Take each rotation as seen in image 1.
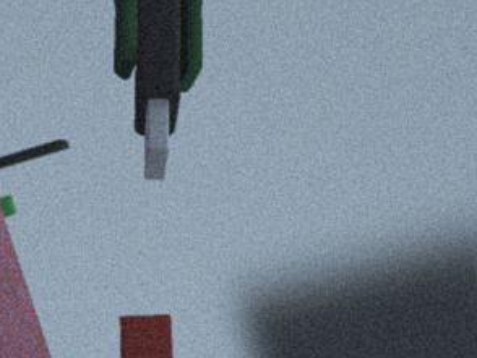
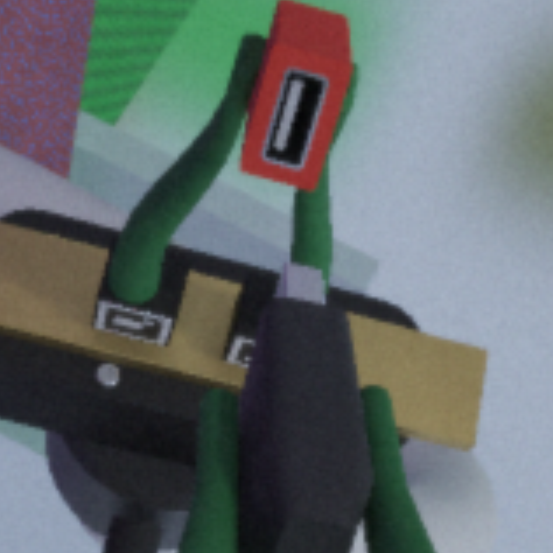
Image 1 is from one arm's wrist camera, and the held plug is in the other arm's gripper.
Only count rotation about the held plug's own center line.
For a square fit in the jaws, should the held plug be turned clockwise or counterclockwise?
clockwise
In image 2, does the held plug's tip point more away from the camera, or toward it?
away
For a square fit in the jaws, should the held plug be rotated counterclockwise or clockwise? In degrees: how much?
14° clockwise
